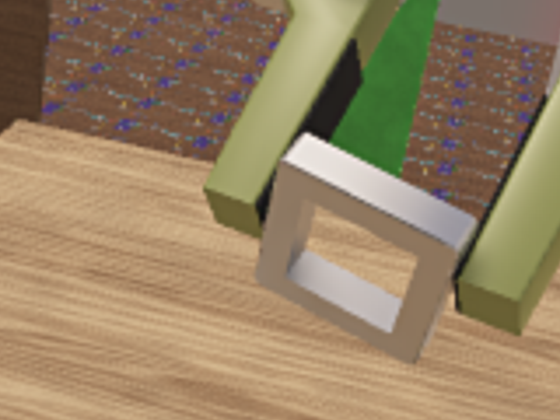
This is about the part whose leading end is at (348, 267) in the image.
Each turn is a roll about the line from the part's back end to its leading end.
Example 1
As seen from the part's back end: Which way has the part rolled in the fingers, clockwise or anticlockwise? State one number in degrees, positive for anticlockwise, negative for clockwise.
11

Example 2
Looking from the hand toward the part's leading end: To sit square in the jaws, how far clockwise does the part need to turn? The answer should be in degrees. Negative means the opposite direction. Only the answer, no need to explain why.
11

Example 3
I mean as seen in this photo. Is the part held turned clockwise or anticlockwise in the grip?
Clockwise

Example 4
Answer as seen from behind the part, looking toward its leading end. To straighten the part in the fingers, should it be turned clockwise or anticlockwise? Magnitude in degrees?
Clockwise, 11°
